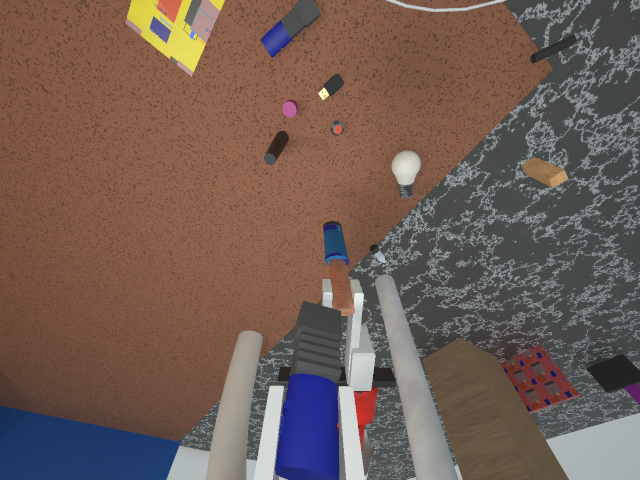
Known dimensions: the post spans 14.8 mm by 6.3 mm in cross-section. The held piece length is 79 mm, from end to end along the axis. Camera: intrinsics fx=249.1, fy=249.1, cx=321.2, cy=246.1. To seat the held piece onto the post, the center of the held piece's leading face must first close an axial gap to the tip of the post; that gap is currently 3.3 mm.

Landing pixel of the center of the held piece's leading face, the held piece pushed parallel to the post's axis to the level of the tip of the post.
x=318, y=311

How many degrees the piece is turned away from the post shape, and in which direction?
15.4° clockwise

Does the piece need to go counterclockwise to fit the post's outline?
Yes

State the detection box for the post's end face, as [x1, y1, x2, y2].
[332, 308, 355, 315]

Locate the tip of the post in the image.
x=343, y=312

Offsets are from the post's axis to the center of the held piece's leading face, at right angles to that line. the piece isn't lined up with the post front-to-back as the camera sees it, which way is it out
forward, toward the camera

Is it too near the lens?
Yes

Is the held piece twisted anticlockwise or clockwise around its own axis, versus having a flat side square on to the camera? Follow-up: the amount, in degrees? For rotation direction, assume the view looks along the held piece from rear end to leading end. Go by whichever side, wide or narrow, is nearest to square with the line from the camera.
13.8 degrees clockwise

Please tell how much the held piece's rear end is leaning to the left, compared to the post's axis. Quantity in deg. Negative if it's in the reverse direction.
+3.4

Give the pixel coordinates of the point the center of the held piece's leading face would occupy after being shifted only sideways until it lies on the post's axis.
x=344, y=315

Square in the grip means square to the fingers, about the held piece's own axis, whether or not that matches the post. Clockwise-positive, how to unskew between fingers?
-15.4°

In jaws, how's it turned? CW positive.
+15.4°

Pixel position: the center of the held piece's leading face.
x=318, y=314

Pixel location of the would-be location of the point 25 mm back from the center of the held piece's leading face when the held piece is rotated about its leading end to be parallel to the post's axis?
x=319, y=347

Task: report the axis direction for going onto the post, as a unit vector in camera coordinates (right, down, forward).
[-0.02, -0.48, 0.88]

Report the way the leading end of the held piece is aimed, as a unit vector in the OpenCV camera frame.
[0.04, -0.48, 0.88]
